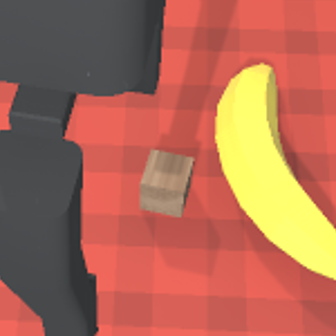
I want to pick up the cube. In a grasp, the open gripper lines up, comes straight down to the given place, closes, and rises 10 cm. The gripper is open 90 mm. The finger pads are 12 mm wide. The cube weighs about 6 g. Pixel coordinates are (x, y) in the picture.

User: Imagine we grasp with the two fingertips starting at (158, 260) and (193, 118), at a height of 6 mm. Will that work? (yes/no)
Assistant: yes
